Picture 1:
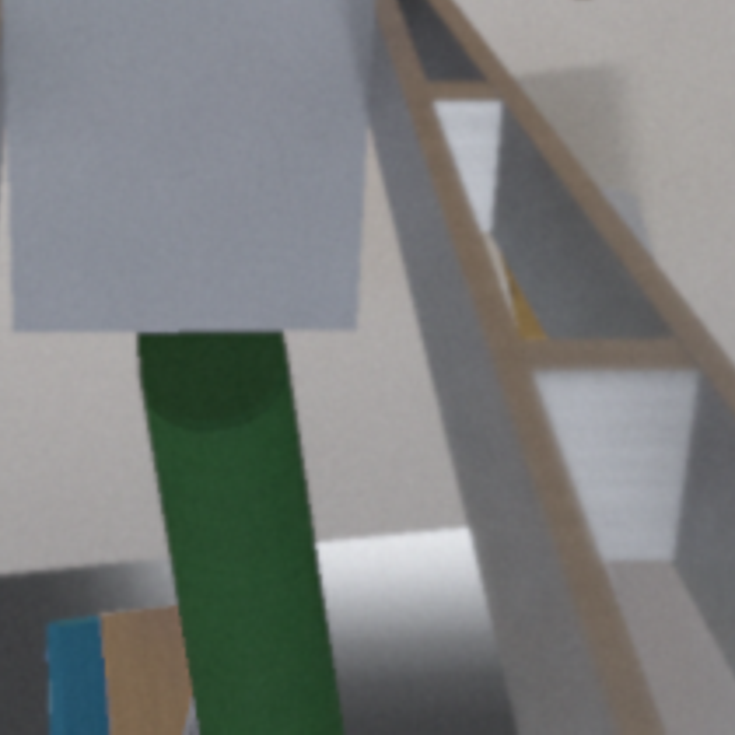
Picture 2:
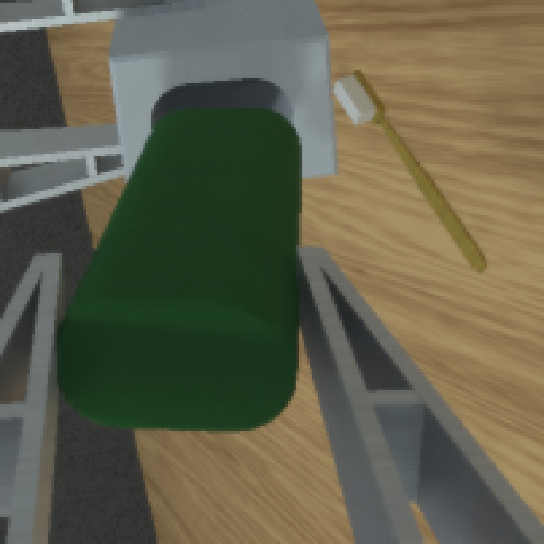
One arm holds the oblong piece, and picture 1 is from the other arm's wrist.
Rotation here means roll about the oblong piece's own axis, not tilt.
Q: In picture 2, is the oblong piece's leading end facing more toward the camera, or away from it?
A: away

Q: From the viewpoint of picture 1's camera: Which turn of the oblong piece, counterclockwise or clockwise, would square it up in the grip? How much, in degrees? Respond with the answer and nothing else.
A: counterclockwise, 3 deg

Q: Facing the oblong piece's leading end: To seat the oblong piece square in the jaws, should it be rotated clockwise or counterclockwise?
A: counterclockwise
